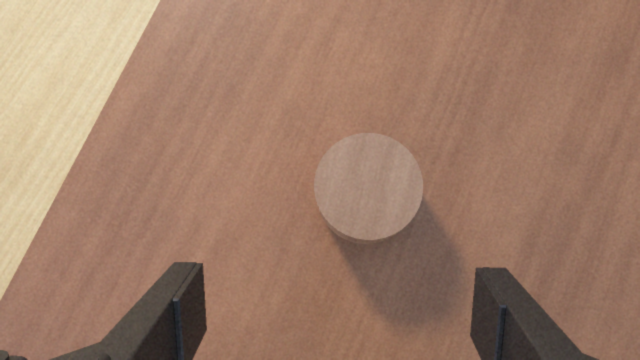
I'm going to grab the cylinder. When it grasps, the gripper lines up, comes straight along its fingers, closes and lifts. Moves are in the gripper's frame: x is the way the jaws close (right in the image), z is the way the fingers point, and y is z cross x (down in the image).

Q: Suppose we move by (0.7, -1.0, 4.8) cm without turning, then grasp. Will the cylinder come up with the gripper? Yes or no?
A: No

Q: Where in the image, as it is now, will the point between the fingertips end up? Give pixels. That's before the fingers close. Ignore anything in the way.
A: (360, 208)

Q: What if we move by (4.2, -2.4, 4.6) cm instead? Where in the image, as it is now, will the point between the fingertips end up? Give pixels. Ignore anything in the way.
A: (467, 168)

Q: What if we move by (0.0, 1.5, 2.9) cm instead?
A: (337, 298)
